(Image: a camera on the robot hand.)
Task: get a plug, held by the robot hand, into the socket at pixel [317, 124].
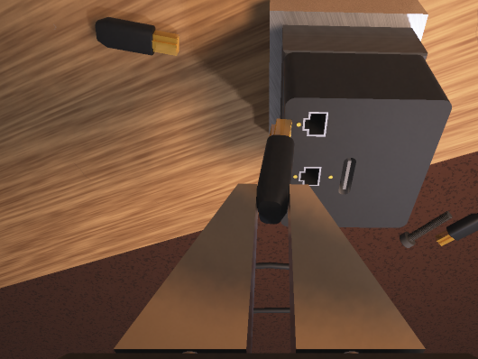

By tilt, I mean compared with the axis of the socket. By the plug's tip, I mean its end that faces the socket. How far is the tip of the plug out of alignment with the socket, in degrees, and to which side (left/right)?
6 degrees, right
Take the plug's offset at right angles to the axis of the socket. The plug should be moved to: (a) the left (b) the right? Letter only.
b
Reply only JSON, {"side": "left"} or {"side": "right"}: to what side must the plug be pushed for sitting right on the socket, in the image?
{"side": "right"}
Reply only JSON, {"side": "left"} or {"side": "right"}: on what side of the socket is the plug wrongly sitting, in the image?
{"side": "left"}
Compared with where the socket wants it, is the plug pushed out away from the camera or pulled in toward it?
Pulled in
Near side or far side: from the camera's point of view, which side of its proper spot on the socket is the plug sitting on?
Near side
